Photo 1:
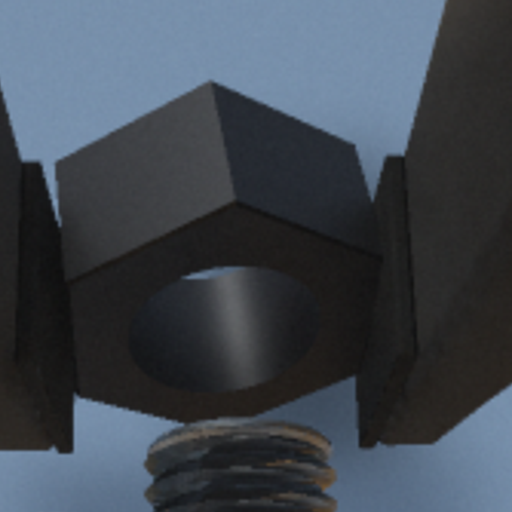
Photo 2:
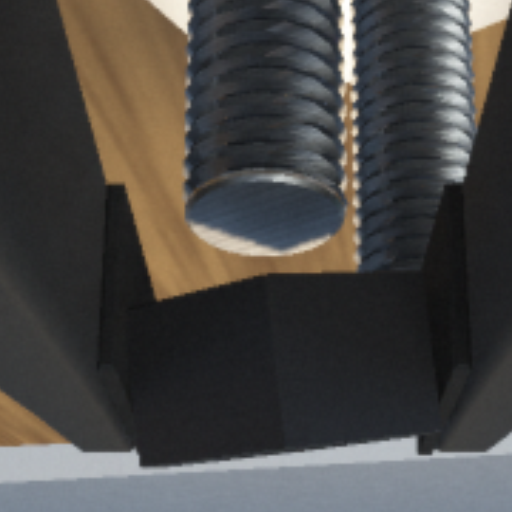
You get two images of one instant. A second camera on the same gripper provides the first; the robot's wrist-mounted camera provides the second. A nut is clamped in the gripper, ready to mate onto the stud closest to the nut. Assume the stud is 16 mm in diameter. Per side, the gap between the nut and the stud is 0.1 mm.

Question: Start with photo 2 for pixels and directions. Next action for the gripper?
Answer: Swing the nut's rear end 7 deg left and 15 deg to the near side, pivoting on its leading end. Move the nut 1.0 mm left and 2.1 mm to the far side. Then guide it straight on.
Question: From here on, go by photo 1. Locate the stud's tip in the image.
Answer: (239, 447)
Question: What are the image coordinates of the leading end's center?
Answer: (225, 334)
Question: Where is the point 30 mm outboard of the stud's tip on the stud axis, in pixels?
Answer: (232, 133)
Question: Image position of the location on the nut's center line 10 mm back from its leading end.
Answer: (208, 246)
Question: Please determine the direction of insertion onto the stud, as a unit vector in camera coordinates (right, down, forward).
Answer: [0.02, 0.96, -0.29]
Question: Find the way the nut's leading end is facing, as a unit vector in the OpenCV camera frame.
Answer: [0.14, 0.84, -0.53]
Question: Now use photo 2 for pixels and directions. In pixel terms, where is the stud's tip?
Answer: (264, 221)
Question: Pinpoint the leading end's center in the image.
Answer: (275, 302)
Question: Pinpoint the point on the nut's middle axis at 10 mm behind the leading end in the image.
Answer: (288, 411)
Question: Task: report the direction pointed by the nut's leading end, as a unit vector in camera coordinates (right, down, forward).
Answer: [-0.12, -0.99, -0.01]
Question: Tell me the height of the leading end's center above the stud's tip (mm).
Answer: 9.3 mm
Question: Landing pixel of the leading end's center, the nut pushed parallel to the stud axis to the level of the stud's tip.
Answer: (275, 210)
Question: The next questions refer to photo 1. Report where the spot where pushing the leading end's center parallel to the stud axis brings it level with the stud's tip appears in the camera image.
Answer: (227, 439)
